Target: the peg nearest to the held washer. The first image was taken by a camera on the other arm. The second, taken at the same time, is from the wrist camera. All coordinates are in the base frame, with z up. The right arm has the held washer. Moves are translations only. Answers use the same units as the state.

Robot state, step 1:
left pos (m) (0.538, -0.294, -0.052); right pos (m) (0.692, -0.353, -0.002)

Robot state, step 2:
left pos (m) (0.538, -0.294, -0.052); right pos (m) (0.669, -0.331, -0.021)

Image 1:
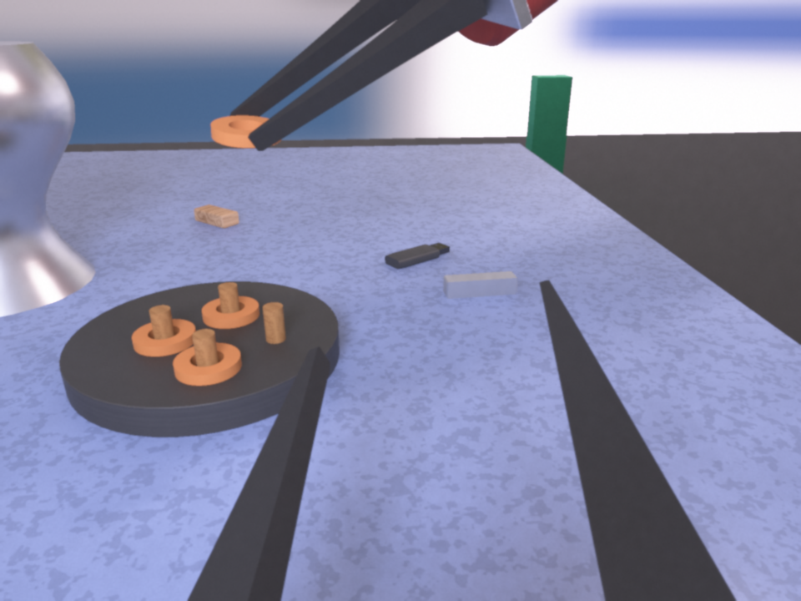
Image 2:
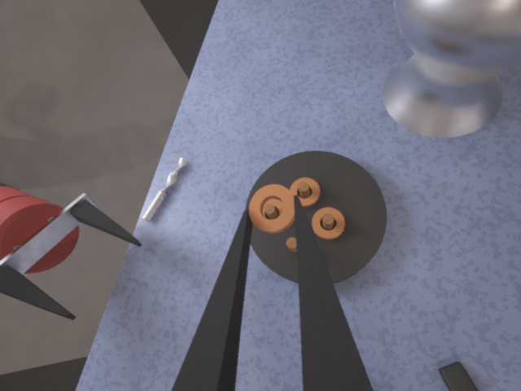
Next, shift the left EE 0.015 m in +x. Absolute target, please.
(0.553, -0.294, -0.052)
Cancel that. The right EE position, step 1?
(0.692, -0.353, -0.002)
